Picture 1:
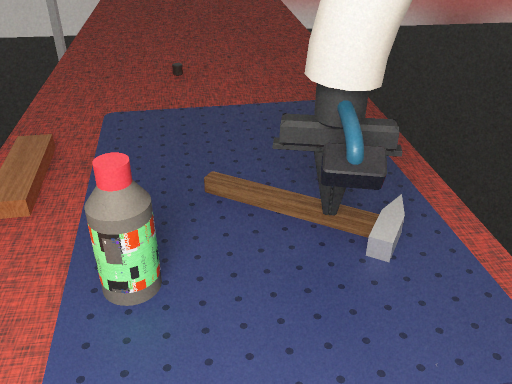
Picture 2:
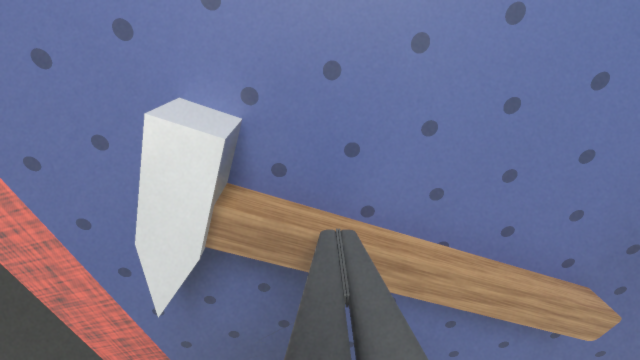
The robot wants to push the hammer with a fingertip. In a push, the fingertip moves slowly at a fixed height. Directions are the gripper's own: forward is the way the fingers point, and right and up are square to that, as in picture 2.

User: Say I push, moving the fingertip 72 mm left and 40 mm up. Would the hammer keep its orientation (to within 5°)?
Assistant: No

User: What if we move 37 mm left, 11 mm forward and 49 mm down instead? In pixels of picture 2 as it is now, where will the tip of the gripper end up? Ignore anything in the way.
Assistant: (259, 296)

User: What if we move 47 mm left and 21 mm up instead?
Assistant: (210, 188)

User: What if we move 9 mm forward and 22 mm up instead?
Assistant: (338, 174)
